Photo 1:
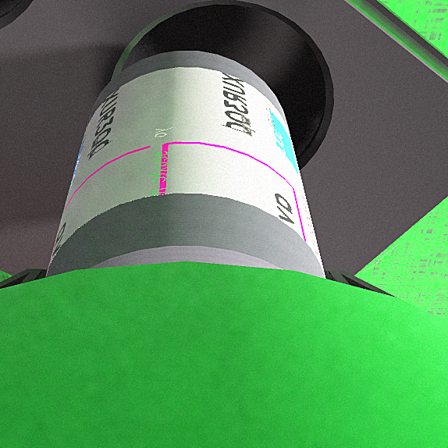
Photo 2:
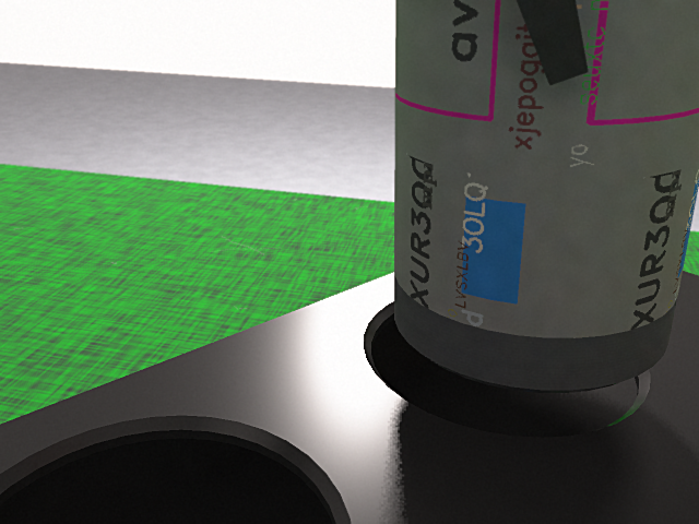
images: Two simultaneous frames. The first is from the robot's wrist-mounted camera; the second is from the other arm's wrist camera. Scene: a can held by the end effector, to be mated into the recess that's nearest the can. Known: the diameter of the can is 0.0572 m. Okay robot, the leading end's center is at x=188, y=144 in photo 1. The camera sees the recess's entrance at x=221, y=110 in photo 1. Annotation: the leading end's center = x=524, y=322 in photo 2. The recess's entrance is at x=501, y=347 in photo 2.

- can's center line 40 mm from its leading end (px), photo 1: x=187, y=227
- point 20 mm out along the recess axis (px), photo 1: x=223, y=147
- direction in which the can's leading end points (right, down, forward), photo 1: [-0.02, -0.59, 0.81]
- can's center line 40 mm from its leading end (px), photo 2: x=540, y=143
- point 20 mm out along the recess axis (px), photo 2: x=511, y=272
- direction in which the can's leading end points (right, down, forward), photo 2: [0.03, 0.92, 0.40]
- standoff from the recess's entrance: 12.8 mm
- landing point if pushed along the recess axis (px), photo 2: x=517, y=371
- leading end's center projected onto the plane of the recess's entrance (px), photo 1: x=188, y=121
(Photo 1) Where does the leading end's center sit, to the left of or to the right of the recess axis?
left
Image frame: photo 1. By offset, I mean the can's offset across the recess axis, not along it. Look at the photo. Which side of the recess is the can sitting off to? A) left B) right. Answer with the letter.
A
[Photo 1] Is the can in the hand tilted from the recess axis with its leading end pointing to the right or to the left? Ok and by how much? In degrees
0.0 degrees
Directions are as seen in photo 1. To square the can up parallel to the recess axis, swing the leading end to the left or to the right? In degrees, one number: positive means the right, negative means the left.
0.0
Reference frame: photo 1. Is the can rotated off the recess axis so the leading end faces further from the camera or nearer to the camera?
further
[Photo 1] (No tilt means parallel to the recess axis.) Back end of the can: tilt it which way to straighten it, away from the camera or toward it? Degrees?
Away from the camera, 3.0°
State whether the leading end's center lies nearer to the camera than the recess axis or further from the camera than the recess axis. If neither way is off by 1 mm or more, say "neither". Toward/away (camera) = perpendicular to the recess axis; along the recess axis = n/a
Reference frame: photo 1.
further
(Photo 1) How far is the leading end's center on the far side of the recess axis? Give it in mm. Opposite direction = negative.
3.2
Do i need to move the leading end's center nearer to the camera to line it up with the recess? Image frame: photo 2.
no
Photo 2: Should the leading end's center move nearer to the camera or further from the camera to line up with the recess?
further
